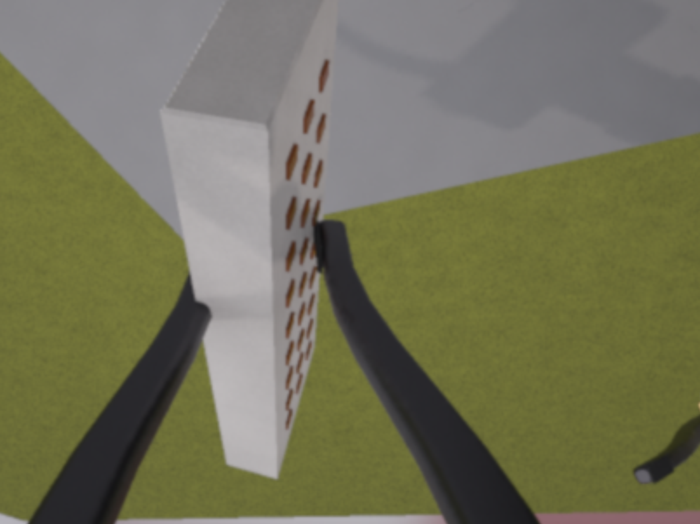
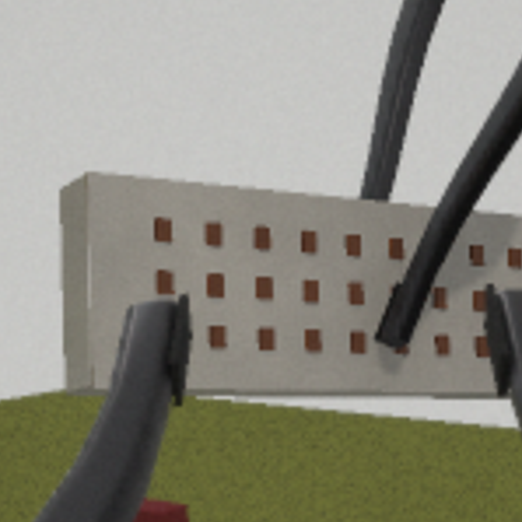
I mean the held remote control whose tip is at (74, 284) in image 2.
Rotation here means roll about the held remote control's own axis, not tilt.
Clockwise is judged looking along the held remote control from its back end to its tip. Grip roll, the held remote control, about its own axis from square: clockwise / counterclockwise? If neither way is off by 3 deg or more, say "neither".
clockwise
